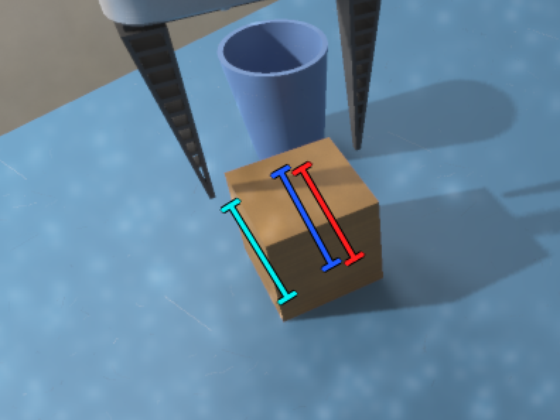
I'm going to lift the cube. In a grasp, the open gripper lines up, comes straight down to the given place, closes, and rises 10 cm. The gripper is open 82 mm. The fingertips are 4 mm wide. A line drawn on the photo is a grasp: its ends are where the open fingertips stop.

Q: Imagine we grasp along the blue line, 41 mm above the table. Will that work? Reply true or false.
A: true
